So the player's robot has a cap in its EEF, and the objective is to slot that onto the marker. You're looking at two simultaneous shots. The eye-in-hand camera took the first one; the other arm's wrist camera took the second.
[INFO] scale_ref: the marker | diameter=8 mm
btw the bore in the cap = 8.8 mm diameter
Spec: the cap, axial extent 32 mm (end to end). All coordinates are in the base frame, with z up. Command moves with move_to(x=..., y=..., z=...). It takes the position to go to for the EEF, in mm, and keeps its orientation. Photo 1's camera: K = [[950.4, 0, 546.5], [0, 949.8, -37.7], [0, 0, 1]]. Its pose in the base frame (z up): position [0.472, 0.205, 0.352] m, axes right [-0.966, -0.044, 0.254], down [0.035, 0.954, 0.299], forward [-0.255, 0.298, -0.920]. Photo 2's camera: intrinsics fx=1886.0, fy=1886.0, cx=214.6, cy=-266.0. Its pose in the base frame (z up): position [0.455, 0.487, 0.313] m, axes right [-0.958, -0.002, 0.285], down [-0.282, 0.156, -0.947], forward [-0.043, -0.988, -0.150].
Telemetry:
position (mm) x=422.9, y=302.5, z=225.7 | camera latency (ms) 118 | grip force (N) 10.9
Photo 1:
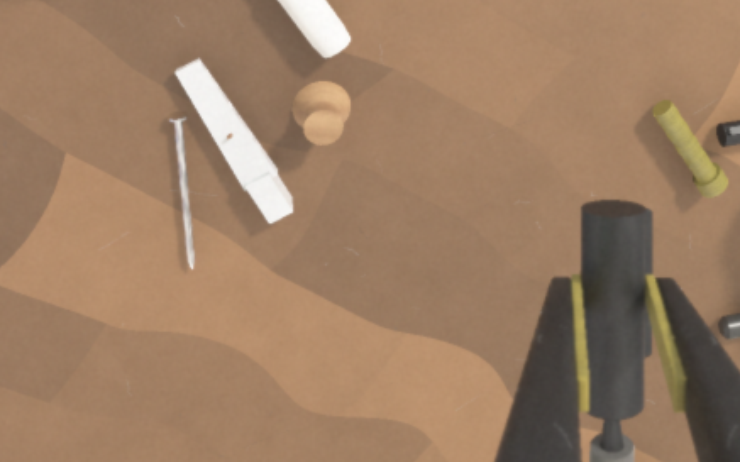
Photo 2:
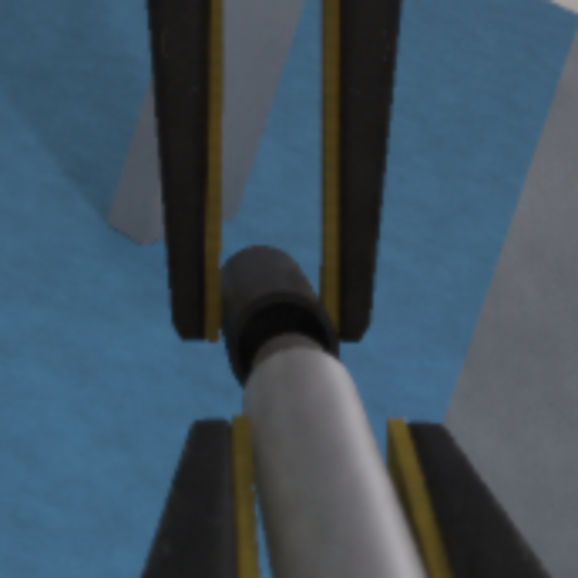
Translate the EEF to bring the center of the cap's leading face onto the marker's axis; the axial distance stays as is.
move_to(x=422.9, y=302.5, z=225.7)
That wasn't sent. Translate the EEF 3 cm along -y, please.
move_to(x=422.9, y=272.5, z=225.7)
